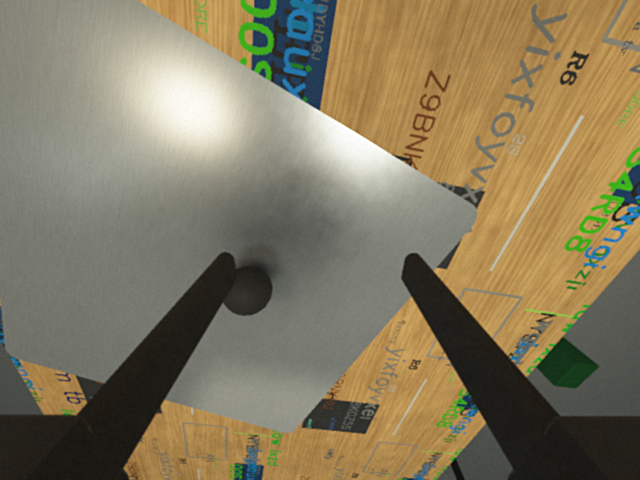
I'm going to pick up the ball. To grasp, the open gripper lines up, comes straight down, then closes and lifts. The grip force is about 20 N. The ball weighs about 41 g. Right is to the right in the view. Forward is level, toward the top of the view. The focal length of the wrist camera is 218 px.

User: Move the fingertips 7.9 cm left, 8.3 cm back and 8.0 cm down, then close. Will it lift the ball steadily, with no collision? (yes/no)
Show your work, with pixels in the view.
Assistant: Open fingertips: (199, 295) and (286, 295)
Their height above the table: 2.9 cm
Way in: clear.
The fingers overlap it by 2.1 cm from their tips.
Width at the pads: 4.9 cm
Once gripped, the pads press on it about 10° from head-on.
Weight: about 41 g
Center of mass: (247, 290), 0.3 cm horizontally from the middle of where it's gripped
The pads can hold that.
Answer: yes

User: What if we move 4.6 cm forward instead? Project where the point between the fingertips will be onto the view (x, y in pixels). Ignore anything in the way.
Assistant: (319, 179)

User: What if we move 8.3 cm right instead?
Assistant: (472, 266)
